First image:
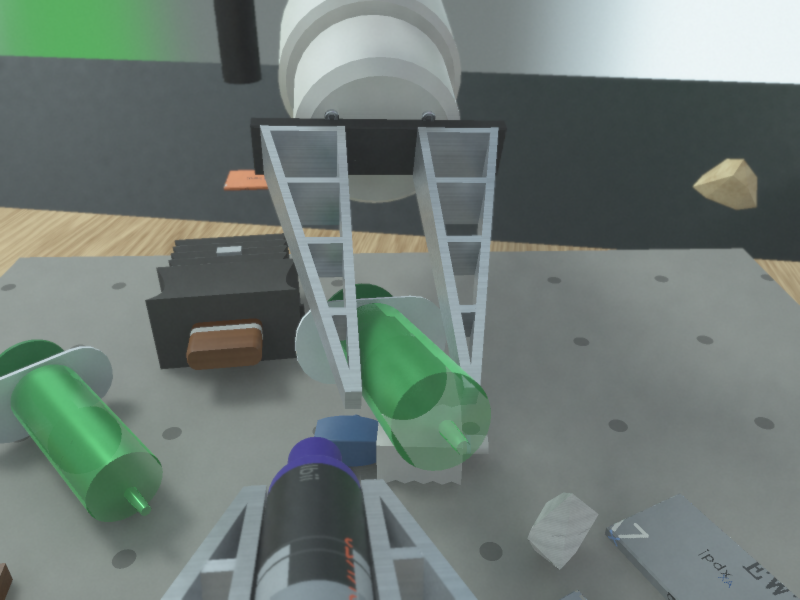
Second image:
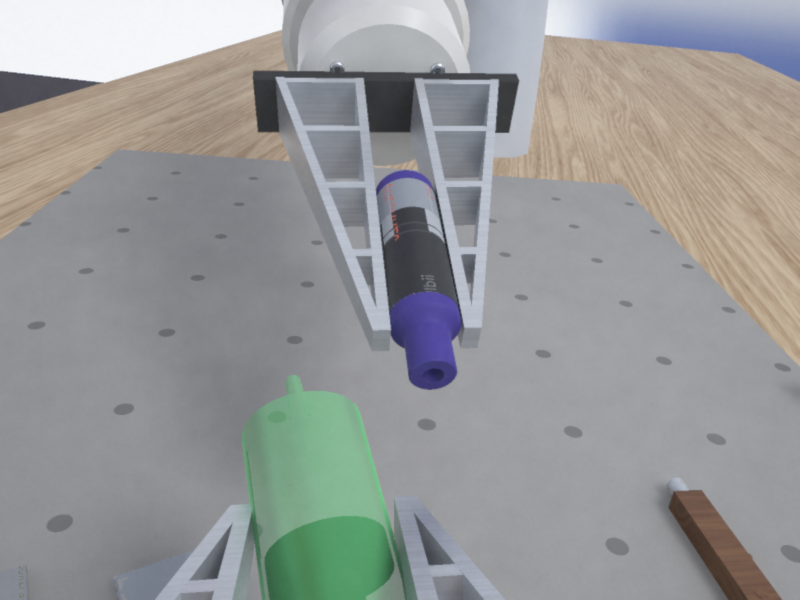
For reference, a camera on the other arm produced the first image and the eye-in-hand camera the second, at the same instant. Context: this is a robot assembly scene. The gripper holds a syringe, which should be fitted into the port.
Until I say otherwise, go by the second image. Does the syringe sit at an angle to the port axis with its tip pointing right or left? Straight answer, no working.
left

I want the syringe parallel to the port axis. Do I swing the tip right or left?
right

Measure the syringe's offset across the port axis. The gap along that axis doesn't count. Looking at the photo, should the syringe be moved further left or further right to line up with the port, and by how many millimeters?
Further right, 30.3 mm

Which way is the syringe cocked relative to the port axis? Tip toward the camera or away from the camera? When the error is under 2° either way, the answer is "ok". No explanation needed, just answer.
ok

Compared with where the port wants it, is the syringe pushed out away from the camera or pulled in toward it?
Pulled in

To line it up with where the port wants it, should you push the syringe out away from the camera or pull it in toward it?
Push out
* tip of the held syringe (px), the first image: (463, 448)
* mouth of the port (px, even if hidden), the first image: (315, 460)
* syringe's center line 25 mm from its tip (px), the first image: (424, 401)
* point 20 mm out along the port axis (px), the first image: (315, 420)
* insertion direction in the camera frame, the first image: [0.12, 0.24, -0.96]
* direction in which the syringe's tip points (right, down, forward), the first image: [0.28, 0.24, -0.93]
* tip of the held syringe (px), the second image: (292, 379)
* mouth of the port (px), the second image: (433, 375)
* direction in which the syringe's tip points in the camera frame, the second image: [-0.26, -0.68, 0.68]
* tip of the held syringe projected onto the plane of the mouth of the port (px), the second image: (292, 377)
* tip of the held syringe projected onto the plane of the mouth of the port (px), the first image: (464, 449)
